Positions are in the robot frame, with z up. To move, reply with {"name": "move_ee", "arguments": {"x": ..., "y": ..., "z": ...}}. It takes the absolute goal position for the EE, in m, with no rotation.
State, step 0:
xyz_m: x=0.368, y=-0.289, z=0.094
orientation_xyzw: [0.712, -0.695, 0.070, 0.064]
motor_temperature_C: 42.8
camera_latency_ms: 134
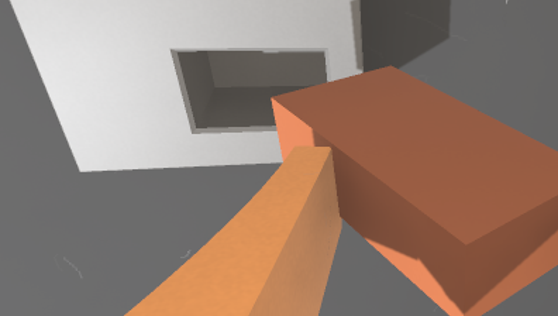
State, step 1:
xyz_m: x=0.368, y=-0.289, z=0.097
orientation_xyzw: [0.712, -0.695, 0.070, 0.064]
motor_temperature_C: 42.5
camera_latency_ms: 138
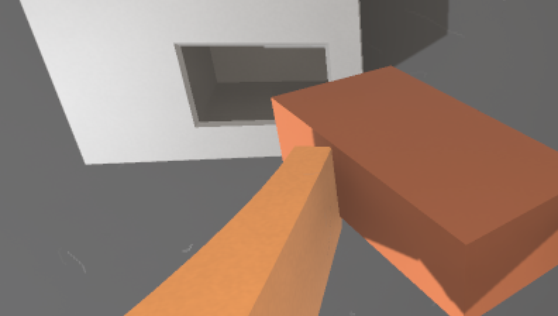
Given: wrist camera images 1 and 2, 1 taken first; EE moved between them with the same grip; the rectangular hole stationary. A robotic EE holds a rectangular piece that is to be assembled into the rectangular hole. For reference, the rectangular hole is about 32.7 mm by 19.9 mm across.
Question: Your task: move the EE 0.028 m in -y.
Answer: {"name": "move_ee", "arguments": {"x": 0.368, "y": -0.317, "z": 0.097}}

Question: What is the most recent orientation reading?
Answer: [0.712, -0.695, 0.070, 0.064]
